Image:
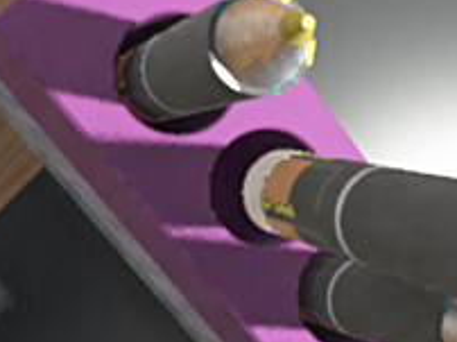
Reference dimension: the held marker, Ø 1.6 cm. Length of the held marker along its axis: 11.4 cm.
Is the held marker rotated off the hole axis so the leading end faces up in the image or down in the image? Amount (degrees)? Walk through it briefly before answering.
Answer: Leading end at [282, 191]
50 mm back along its center line: [396, 220]
If it were straight, that would be at [385, 195]
The difference has a component of 24.7 px down in the image
At about 6.67 px/mm, that's 24.7 / 6.67 = 3.7 mm
Its back end leans asin(3.7 / 50) = 4° that way, so its leading end points up in the image
Answer: up, 4°

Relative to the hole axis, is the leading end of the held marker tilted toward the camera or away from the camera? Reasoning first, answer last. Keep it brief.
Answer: If it were straight, the held marker would be seen about 18° from end-on
It's seen about 21° from end-on
Its back end leans 21 - 18 = 3° away from the camera, so its leading end points toward the camera
Answer: toward

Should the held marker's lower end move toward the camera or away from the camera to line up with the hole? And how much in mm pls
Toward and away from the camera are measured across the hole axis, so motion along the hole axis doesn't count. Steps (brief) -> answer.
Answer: Leading end at [282, 191], hole at [268, 187]
Gap along the axis ≈ 6.8 mm
Pushed straight in, it lands at [271, 191]
Its miss has a component of 3.1 px away from the camera
Scale that way ≈ 4.88 px/mm
Offset = 3.1 / 4.88 = 0.6 mm
Answer: toward, 0.6 mm
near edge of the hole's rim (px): [209, 185]
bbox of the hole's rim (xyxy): [209, 128, 324, 247]
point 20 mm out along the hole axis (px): [301, 188]
